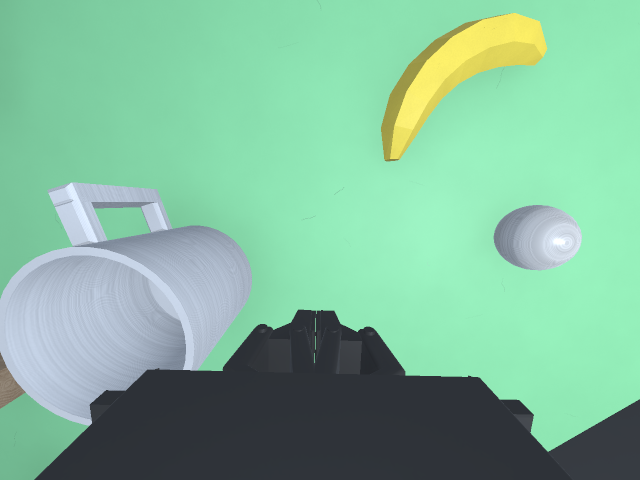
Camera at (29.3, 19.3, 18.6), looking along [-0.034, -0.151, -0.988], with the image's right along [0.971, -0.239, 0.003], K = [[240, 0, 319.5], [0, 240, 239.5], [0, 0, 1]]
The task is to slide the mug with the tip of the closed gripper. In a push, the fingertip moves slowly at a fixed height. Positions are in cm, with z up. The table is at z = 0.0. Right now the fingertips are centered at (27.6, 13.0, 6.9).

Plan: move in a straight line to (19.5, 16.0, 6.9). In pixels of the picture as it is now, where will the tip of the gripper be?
(148, 310)

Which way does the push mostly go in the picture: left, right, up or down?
left

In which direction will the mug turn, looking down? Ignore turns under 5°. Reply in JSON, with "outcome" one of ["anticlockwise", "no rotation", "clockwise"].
{"outcome": "no rotation"}

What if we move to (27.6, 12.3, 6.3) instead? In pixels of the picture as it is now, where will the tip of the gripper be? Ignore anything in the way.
(319, 334)

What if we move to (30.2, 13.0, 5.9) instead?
(360, 308)
